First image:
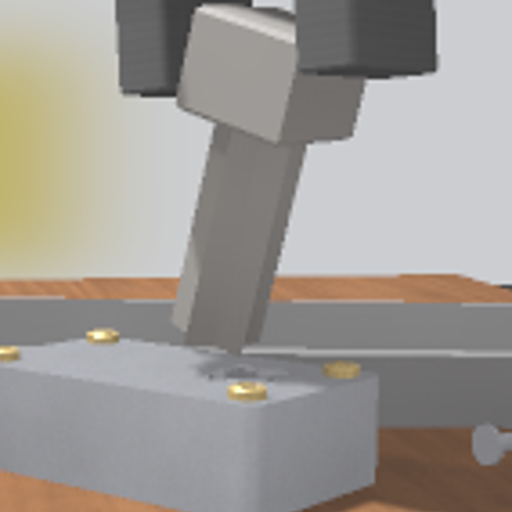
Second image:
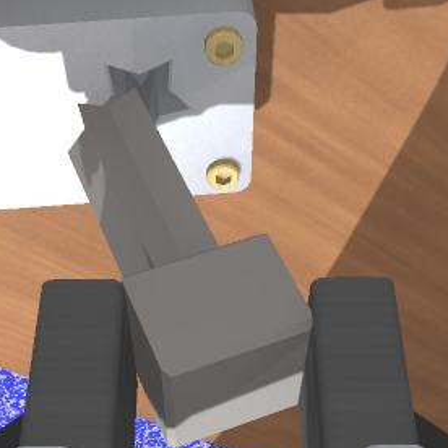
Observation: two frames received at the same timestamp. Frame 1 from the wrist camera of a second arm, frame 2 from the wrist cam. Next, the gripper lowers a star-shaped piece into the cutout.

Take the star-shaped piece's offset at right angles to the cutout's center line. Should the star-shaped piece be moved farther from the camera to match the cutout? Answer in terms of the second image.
No
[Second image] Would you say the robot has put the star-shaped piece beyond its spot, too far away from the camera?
Yes
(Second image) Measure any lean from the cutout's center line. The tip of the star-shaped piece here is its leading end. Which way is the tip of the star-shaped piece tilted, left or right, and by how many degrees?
Left, 17 degrees
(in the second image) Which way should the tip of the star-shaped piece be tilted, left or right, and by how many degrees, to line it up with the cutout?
Right, 17 degrees
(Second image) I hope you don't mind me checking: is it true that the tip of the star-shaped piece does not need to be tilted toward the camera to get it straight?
Yes
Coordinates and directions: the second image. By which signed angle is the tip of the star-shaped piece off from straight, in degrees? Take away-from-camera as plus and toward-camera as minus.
-2°
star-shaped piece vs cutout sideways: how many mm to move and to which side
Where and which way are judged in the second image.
5.6 mm, right
